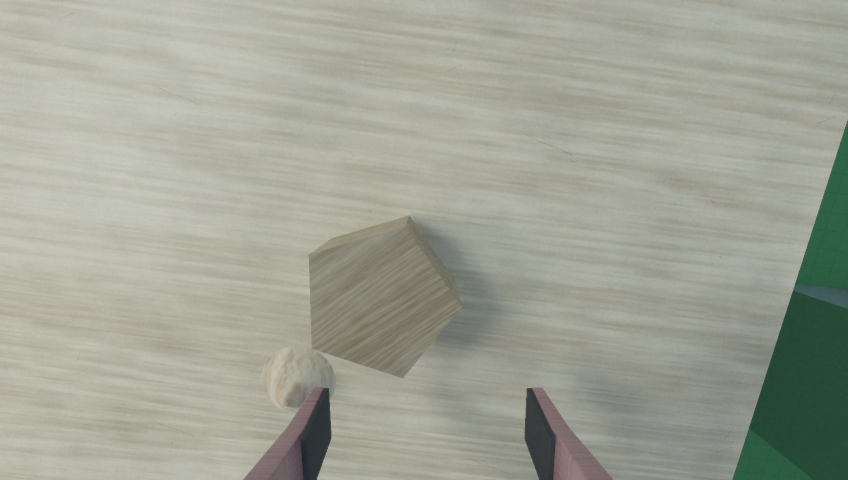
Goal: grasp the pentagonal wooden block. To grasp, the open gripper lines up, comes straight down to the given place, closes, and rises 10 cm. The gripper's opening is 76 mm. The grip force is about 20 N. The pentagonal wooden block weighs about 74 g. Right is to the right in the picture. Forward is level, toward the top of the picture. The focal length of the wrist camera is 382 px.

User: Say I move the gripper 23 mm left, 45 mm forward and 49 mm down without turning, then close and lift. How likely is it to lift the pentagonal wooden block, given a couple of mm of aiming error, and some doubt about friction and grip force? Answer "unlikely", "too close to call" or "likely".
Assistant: too close to call

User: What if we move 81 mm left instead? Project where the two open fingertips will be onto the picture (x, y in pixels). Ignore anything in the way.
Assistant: (126, 411) and (319, 411)

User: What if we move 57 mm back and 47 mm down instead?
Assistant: (357, 452) and (497, 453)

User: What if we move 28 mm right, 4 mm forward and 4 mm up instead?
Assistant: (400, 409) and (601, 409)

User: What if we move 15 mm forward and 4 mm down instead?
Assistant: (331, 372) and (524, 372)
